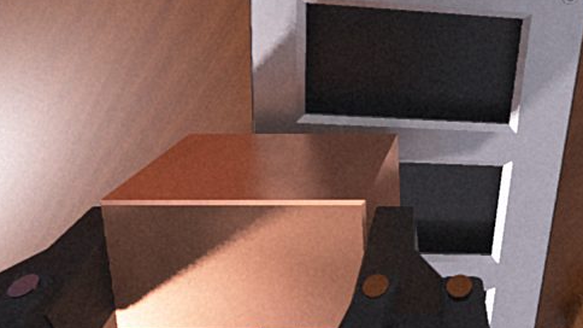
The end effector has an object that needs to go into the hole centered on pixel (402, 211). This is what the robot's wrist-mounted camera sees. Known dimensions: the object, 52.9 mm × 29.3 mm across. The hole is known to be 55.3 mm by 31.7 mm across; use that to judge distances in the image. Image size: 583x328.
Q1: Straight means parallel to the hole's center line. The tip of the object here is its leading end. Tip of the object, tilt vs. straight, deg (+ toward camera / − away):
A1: -6.5°

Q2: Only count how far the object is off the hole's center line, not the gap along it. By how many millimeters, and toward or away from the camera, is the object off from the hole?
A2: 9.4 mm toward the camera.

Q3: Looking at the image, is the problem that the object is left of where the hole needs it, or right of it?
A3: It's left of it.

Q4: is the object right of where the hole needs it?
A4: no

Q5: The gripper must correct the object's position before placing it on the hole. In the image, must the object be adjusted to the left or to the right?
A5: To the right

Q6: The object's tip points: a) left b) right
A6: b

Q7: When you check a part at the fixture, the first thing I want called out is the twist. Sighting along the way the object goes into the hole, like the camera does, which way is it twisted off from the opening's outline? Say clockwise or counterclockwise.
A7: counterclockwise
